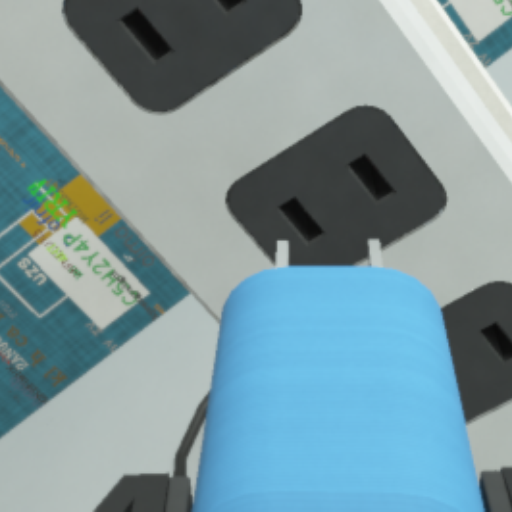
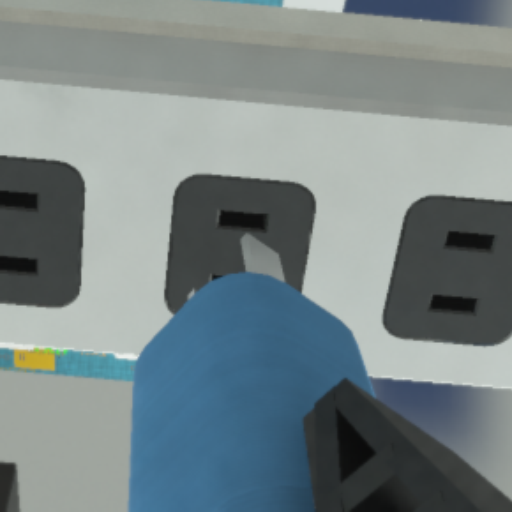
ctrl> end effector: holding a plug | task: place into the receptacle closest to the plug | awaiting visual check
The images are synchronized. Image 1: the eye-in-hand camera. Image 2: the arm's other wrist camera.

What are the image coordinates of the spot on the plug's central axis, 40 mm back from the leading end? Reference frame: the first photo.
(335, 484)

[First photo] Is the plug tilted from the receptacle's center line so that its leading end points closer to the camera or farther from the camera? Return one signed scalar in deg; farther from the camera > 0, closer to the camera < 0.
3

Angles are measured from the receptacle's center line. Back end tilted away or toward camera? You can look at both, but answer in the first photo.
toward

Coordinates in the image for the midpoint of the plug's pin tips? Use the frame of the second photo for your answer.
(232, 273)

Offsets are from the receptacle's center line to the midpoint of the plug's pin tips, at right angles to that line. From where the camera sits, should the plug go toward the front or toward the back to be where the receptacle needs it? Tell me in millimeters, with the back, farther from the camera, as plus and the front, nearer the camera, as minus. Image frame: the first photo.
-3 mm

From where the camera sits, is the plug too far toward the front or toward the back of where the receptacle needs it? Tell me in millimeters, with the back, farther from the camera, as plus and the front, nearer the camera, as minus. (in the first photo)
+3 mm

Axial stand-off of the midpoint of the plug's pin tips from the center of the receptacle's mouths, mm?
10 mm

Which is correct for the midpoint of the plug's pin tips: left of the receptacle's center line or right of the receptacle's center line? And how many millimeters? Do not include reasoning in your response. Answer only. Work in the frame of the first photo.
Left, 2 mm

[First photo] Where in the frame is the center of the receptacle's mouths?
(335, 200)

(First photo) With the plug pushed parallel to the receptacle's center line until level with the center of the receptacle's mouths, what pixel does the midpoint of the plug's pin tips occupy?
(324, 218)

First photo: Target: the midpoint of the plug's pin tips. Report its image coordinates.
(328, 257)

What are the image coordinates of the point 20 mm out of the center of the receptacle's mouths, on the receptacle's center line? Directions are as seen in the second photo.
(242, 332)

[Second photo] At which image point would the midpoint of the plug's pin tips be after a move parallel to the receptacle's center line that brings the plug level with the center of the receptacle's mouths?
(231, 237)

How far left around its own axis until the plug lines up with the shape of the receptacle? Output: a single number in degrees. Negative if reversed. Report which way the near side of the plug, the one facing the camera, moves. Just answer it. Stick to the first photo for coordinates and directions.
34

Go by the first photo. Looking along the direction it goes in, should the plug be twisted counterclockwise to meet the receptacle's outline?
Yes.

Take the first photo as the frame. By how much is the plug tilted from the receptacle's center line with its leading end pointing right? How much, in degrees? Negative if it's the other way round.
2

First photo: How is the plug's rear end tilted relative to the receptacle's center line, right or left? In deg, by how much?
Left, 2°

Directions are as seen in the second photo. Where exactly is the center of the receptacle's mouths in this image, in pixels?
(238, 253)

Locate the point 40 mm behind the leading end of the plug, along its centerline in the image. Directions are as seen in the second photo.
(263, 489)

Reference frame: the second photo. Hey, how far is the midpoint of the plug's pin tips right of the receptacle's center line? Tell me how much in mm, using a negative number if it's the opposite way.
-1

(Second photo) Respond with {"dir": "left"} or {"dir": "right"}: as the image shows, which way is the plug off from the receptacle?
{"dir": "left"}
